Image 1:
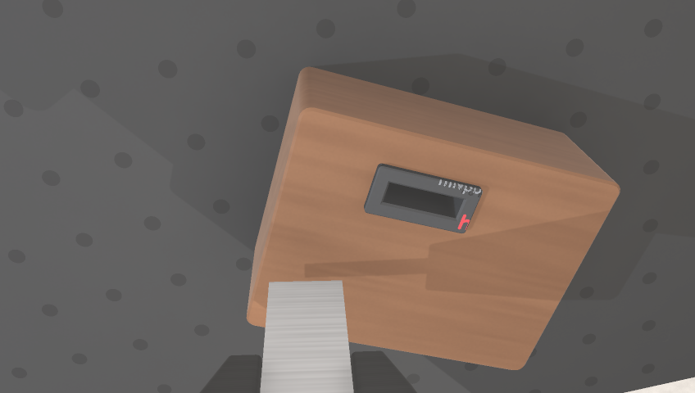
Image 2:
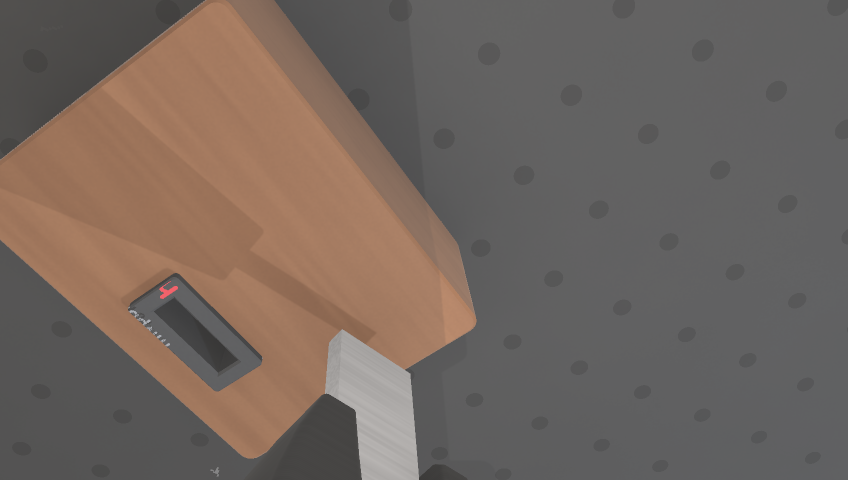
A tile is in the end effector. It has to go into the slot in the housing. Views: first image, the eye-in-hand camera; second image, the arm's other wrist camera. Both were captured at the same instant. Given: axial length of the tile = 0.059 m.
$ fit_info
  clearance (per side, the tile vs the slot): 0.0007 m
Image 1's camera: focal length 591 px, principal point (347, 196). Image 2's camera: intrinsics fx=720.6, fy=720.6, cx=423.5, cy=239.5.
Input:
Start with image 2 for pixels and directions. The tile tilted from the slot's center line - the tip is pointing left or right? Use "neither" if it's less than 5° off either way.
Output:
neither

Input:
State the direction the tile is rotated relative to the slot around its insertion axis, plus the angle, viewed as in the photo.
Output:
counterclockwise, 15°

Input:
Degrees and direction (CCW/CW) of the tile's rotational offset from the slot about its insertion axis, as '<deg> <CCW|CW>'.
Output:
15 CCW
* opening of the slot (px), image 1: (423, 201)
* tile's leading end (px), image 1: (305, 287)
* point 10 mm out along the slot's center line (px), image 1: (430, 219)
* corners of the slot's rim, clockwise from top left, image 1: (389, 183), (464, 200), (456, 219), (382, 203)
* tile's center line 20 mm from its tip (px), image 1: (306, 333)
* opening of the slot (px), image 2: (196, 337)
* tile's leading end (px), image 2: (370, 357)
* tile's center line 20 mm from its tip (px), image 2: (370, 414)
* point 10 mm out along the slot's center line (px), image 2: (187, 362)
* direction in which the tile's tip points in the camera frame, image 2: [-0.07, -0.46, 0.88]
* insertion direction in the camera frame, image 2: [-0.07, -0.46, 0.89]
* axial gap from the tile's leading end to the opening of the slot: 6.1 mm
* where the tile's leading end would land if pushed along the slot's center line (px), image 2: (370, 343)
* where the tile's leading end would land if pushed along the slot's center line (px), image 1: (305, 275)
